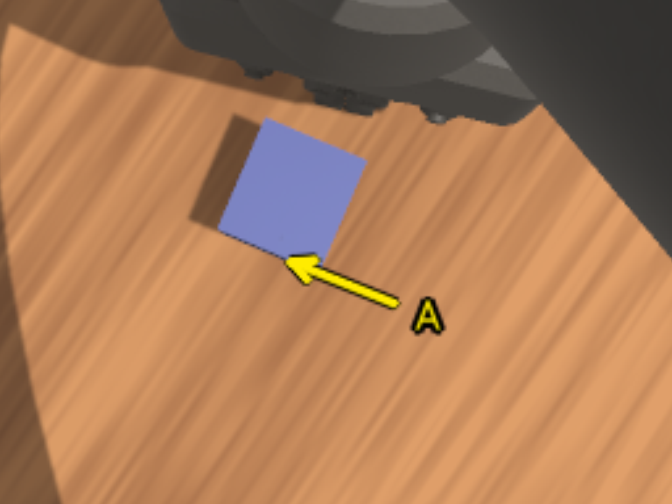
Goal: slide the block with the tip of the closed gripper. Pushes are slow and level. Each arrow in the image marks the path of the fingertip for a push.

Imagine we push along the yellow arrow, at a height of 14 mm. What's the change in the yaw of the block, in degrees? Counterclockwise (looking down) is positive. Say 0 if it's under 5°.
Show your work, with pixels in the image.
The push goes from [394, 303] to [291, 262].
In the image, it goes mostly left.
The center of mass is at [292, 198].
The push's line passes below the center of mass.
Pushing left, below the center of mass, turns it clockwise.
Answer: -32
